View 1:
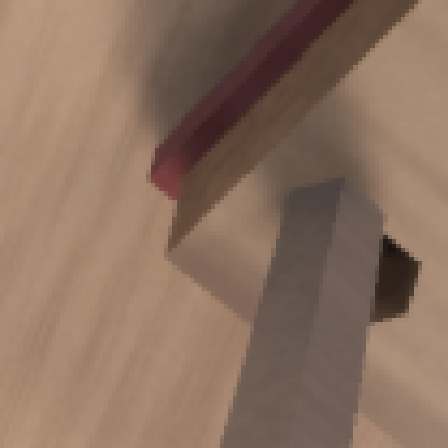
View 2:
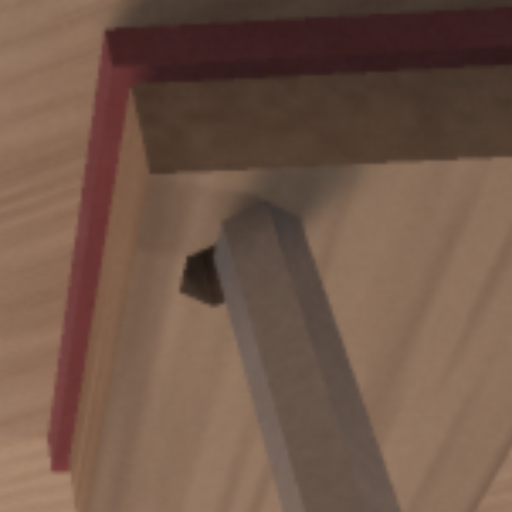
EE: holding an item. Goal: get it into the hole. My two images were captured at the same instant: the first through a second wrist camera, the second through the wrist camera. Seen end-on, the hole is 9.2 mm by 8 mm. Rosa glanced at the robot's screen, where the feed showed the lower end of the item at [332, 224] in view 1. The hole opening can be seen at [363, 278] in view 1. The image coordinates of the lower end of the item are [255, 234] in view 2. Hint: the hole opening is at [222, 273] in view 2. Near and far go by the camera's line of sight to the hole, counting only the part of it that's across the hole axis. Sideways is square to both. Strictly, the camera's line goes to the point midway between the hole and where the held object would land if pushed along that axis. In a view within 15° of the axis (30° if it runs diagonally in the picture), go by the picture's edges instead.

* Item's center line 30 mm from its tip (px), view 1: [286, 440]
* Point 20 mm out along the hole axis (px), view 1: [362, 429]
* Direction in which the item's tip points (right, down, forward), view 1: [0.10, -0.40, 0.91]
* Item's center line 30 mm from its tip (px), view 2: [323, 456]
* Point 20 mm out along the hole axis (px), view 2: [260, 424]
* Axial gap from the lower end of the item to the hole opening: 0.5 mm
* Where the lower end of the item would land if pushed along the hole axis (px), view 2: [254, 231]
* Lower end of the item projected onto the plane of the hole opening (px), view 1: [332, 221]
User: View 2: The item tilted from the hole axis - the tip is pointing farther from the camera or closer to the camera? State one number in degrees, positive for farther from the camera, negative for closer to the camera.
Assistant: 5
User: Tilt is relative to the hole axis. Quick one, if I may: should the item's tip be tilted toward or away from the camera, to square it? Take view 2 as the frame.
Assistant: Toward
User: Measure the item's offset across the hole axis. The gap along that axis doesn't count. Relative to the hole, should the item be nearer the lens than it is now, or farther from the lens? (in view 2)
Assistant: Farther
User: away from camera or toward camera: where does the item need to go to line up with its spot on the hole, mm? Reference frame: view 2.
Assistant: away from camera, 4.0 mm
